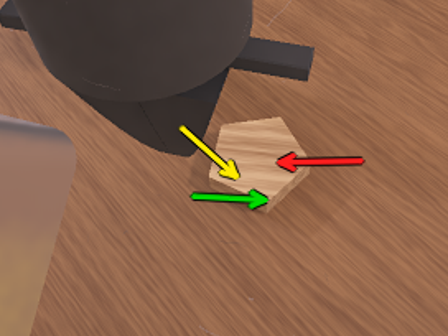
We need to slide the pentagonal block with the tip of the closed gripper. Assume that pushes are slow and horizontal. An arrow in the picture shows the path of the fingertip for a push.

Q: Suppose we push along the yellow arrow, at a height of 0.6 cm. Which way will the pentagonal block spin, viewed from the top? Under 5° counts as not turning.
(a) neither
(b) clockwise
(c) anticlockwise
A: c
